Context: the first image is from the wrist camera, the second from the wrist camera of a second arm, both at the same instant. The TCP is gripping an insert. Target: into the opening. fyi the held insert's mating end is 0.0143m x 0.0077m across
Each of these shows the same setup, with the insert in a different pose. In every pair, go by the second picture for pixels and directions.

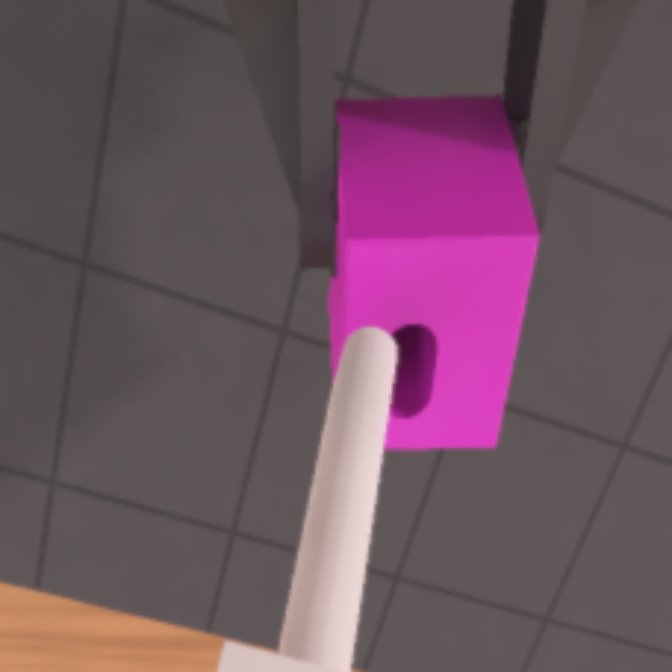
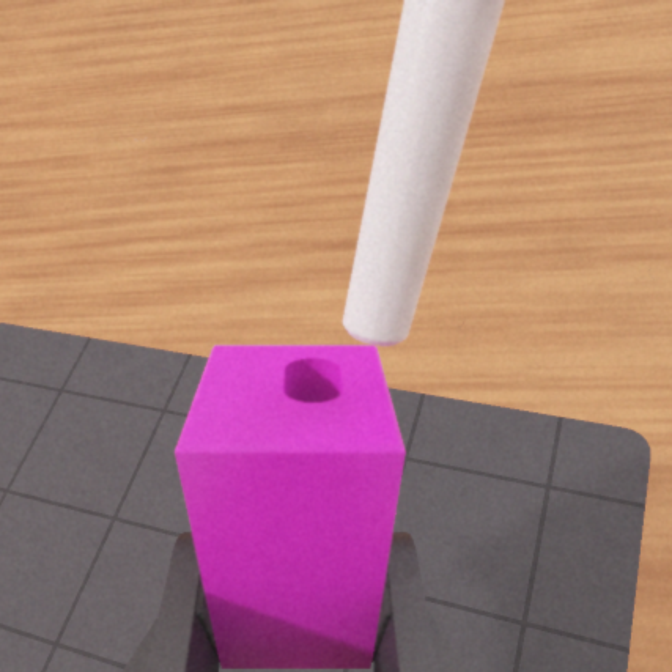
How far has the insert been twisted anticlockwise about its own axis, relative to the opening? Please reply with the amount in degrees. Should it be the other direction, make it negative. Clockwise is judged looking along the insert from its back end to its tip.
-13
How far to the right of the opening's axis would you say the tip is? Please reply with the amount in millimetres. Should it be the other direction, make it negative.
+8.1
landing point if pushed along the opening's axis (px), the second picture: [370, 395]

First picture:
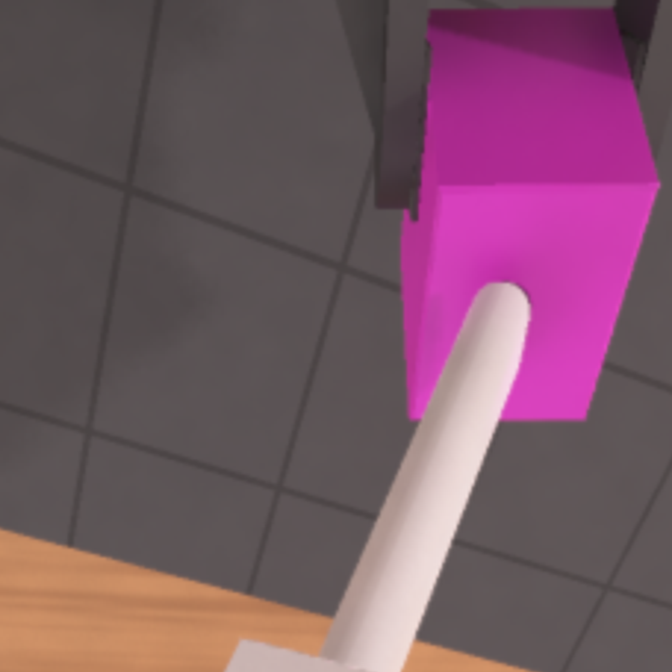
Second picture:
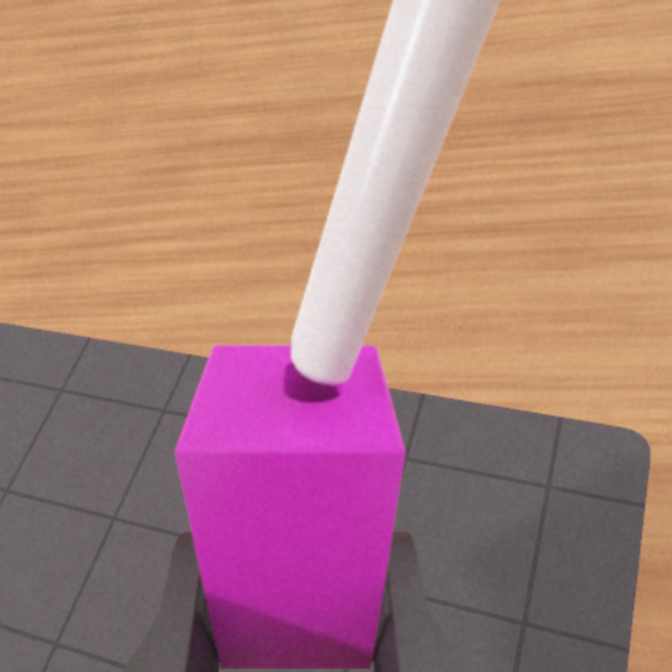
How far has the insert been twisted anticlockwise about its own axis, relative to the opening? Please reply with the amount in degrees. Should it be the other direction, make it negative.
+1
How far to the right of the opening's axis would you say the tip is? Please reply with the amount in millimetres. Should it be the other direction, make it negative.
+0.6
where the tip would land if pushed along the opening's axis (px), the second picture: [317, 387]

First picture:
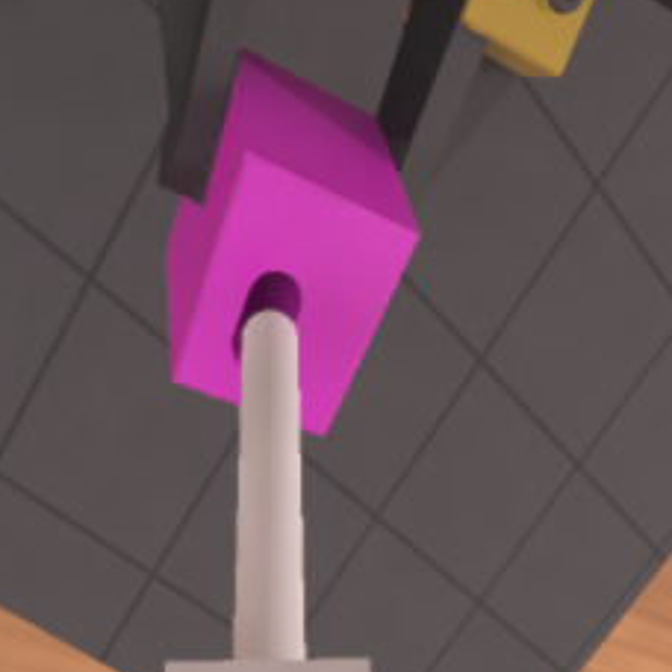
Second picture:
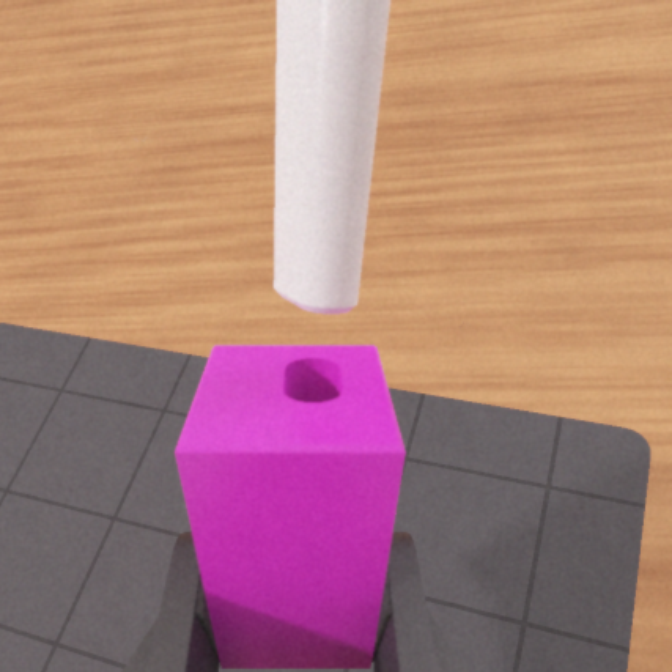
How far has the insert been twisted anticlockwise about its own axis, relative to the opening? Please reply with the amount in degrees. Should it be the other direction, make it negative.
+24
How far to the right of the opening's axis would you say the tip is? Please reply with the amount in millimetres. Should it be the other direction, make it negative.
+0.1
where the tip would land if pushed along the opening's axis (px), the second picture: [313, 378]
